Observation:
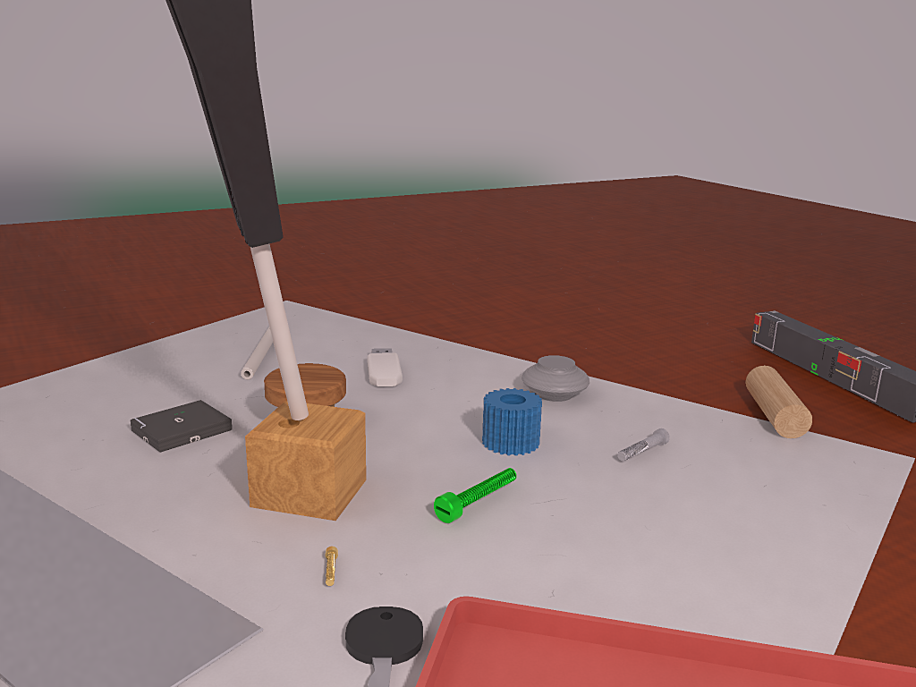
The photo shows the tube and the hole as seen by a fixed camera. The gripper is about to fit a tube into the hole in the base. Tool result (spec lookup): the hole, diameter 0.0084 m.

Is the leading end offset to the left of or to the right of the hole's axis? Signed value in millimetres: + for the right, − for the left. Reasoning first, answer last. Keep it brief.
Leading end at [300, 415], hole at [288, 423]
Gap along the axis ≈ 2.8 mm
Pushed straight in, it lands at [300, 421]
Its miss has a component of 11.4 px to the right
Scale that way ≈ 2.51 px/mm
Offset = 11.4 / 2.51 = 4.5 mm
=> 4.5
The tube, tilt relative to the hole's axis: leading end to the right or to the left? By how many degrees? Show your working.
Leading end at [300, 415]
50 mm back along its center line: [274, 305]
If it were straight, that would be at [295, 297]
The difference has a component of 21.2 px to the left
At about 2.67 px/mm, that's 21.2 / 2.67 = 7.9 mm
Its upper end leans asin(7.9 / 50) = 9° that way, so its leading end points to the right
=> 9° right
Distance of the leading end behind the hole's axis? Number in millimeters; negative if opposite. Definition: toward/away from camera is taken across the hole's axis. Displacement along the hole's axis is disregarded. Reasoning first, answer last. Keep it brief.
Leading end at [300, 415], hole at [288, 423]
Gap along the axis ≈ 2.8 mm
Pushed straight in, it lands at [300, 421]
Its miss has a component of 1.0 px away from the viewer
Scale that way ≈ 1.02 px/mm
Offset = 1.0 / 1.02 = 1.0 mm
=> 1.0
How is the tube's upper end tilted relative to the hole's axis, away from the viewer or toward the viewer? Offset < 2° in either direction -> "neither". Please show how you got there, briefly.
If it were straight, the tube would be seen about 66° from end-on
It's seen about 58° from end-on
Its upper end leans 66 - 58 = 8° toward the viewer, so its leading end points away from the viewer
=> Toward
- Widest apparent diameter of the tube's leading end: 17 px
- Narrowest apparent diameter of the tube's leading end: 9 px
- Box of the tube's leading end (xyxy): [291, 410, 308, 420]
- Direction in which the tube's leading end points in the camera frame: [0.11, 0.87, 0.48]
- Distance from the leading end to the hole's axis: 4.6 mm
